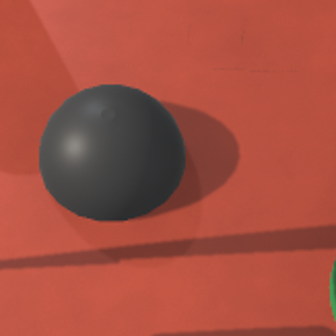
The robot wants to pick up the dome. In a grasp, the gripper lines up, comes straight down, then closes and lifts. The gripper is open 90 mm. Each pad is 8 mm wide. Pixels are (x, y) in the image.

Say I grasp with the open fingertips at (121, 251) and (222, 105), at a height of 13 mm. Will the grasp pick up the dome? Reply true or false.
false
